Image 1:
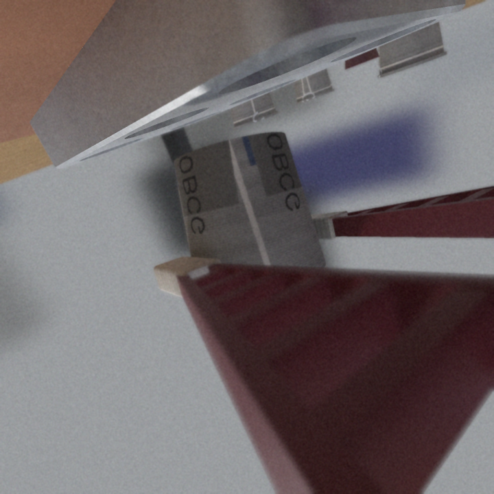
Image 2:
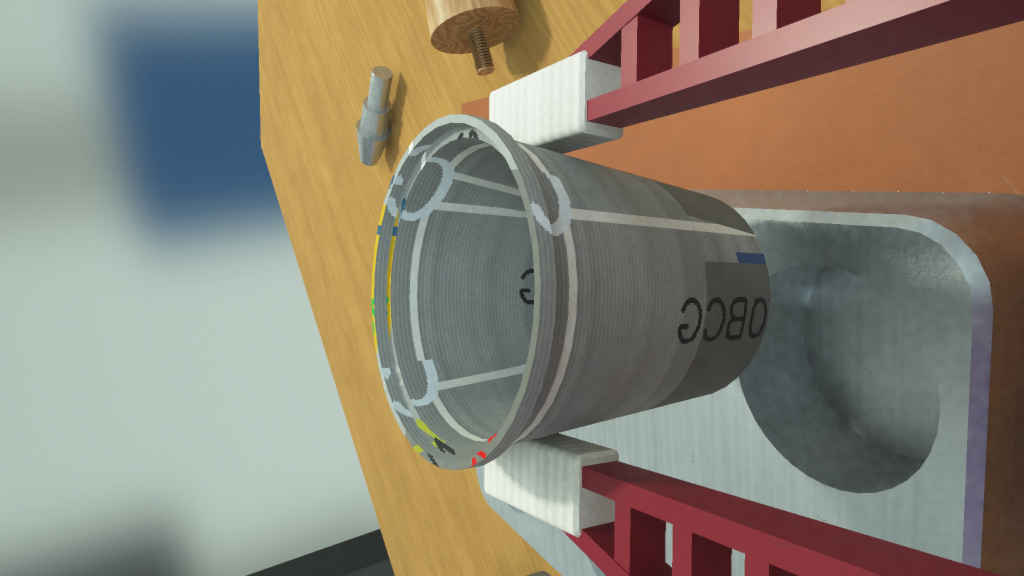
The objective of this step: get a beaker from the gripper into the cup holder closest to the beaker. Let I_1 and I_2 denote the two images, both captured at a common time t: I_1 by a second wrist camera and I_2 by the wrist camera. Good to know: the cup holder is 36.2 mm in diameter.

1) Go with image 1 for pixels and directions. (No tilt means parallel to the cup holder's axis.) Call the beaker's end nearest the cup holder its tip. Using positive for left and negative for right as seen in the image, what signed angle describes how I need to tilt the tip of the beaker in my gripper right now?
4°

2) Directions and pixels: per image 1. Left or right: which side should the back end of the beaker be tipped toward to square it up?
Right

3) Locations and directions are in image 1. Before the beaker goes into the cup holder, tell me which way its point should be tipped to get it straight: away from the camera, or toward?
Toward

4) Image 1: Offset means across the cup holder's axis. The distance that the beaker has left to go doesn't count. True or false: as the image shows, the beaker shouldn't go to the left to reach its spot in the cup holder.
True
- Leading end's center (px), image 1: (229, 149)
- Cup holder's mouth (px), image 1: (283, 68)
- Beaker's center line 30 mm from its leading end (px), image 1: (254, 249)
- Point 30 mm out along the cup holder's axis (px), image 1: (311, 178)
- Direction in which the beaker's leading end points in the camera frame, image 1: [-0.24, -0.96, -0.17]
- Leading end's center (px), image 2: (682, 295)
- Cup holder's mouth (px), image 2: (822, 378)
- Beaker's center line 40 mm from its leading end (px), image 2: (466, 292)
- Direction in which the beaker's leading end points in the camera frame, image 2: [0.83, 0.01, 0.56]
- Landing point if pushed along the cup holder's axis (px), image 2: (747, 279)
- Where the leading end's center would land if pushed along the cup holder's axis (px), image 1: (211, 96)

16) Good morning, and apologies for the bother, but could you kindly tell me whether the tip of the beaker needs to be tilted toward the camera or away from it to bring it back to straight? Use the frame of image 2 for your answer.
Toward

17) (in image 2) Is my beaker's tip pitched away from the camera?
Yes.

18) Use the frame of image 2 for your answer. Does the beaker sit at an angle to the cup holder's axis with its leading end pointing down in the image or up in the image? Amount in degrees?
Down, 9°
